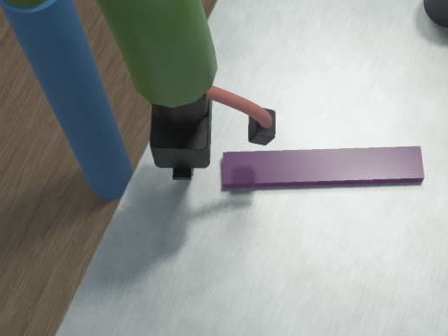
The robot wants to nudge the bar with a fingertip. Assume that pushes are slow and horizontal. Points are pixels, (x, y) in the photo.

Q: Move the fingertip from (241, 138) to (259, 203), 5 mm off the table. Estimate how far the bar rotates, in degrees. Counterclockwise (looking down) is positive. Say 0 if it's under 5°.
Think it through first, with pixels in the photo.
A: In the photo, it goes mostly down.
The center of mass is at (322, 167).
The push's line passes left of the center of mass.
Pushing down, left of the center of mass, turns it counterclockwise.
Answer: 28
